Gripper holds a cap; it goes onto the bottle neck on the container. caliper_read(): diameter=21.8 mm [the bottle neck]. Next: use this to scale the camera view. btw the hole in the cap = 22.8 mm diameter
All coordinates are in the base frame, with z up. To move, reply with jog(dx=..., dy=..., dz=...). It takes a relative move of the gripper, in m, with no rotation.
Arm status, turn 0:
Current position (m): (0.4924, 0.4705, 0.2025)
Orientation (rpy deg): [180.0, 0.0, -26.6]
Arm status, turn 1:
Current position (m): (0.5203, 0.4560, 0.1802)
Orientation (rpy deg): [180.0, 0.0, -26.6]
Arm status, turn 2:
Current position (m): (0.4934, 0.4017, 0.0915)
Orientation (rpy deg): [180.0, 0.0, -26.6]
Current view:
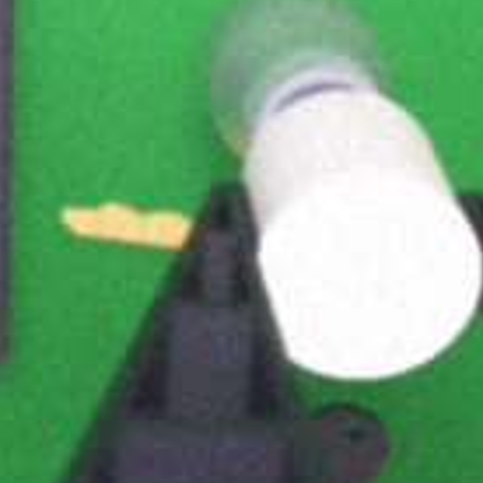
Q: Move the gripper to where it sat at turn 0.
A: jog(dx=-0.0010, dy=0.0688, dz=0.1110)

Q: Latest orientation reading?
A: [180.0, 0.0, -26.6]
